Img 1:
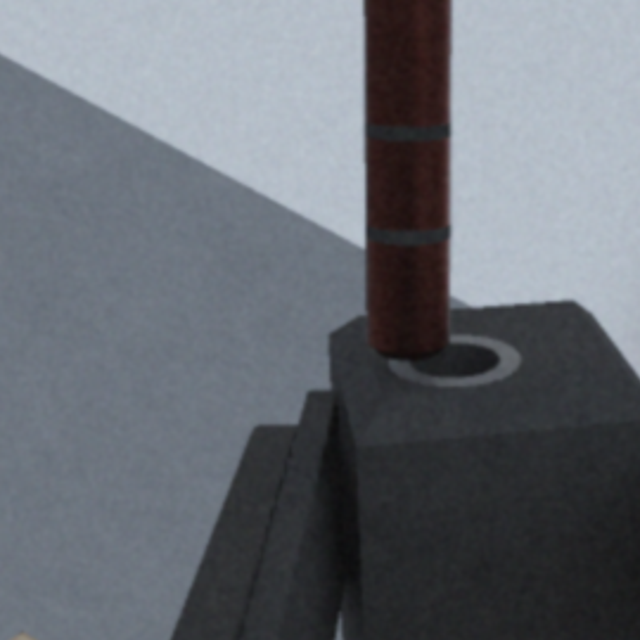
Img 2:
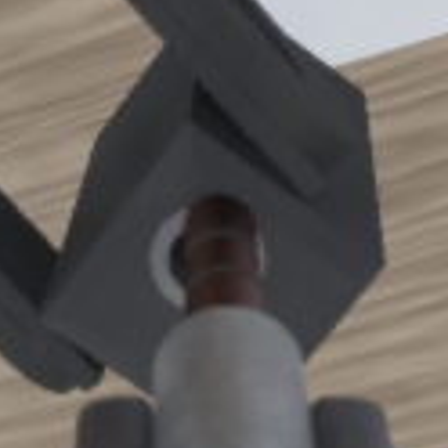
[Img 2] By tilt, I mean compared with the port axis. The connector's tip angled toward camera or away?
toward
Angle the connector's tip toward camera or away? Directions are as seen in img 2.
away
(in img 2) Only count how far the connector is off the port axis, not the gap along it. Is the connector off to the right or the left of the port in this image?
The right
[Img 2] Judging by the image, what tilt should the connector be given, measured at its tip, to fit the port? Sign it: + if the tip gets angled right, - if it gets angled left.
4°
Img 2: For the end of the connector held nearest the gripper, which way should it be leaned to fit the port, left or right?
left
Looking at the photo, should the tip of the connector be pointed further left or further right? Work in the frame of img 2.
It should be pointed further right.
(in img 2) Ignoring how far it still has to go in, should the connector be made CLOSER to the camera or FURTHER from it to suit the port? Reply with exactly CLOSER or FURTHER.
FURTHER
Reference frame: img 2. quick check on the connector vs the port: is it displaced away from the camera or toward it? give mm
toward the camera, 4 mm
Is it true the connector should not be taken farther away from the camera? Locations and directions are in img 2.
No
